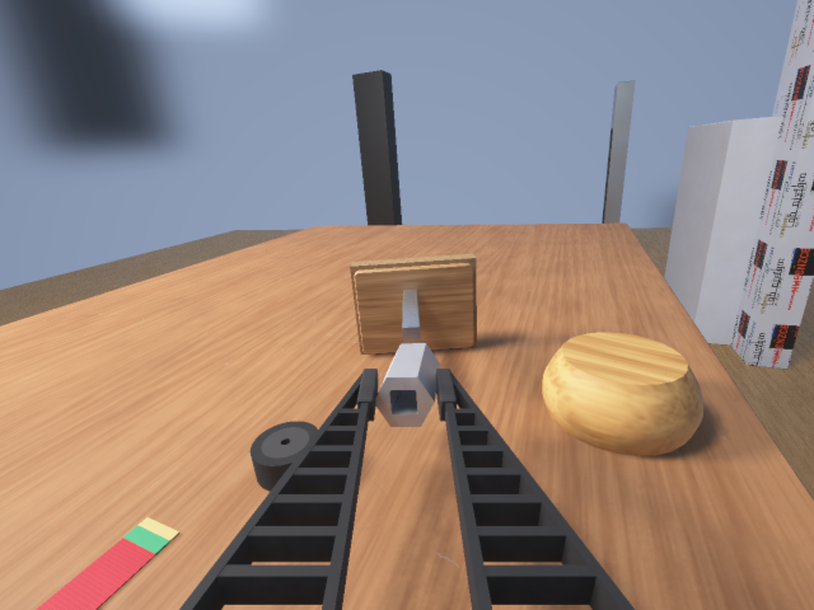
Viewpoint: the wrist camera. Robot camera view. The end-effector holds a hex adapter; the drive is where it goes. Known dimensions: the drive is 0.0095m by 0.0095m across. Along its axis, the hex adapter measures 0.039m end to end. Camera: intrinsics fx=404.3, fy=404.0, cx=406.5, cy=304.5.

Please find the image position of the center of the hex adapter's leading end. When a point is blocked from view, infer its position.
[415, 363]
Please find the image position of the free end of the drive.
[411, 335]
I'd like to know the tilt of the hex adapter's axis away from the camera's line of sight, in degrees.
22
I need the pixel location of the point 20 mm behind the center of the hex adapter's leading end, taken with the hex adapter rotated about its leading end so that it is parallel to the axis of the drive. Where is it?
[415, 386]
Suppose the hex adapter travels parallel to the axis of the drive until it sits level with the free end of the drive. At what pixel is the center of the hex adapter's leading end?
[414, 339]
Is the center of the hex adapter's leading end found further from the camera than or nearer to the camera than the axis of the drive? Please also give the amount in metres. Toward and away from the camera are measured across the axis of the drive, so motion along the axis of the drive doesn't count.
0.0025 m further
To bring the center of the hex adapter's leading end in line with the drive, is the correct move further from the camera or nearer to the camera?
nearer
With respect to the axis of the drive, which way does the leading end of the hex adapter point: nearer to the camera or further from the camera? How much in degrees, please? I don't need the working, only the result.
7° further
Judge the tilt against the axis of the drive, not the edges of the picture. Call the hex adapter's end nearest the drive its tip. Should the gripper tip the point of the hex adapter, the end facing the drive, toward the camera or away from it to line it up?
Toward the camera
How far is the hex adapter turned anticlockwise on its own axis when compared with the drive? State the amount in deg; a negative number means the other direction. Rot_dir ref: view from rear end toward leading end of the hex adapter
1
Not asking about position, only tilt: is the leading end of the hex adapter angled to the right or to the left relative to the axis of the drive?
right
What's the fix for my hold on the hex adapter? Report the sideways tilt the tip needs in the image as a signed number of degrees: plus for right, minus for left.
-7°
